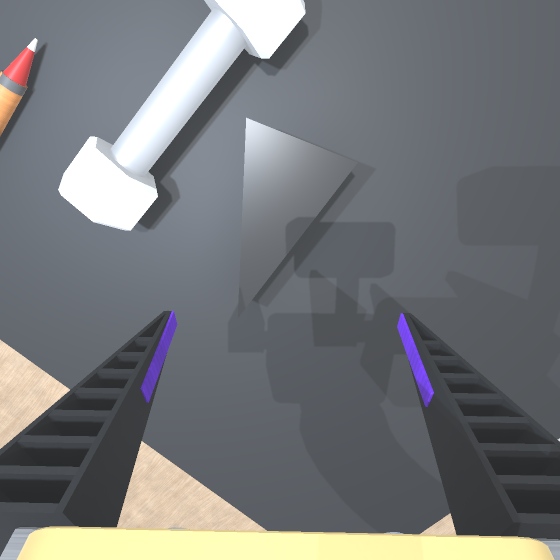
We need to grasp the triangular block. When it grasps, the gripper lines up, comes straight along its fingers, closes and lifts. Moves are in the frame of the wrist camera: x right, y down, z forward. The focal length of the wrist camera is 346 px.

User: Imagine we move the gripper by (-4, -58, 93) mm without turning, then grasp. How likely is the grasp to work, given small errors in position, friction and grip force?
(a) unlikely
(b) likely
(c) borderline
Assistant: b

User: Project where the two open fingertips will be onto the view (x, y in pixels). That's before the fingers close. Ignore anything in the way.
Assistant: (214, 209) and (341, 210)

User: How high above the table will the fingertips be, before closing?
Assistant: 30 mm

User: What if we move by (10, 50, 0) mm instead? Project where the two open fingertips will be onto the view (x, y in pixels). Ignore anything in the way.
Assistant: (204, 455) and (427, 459)

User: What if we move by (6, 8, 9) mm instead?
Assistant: (199, 334) and (406, 336)

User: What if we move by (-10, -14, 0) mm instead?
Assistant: (148, 278) and (371, 280)

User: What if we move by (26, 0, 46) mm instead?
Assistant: (256, 307) and (419, 309)
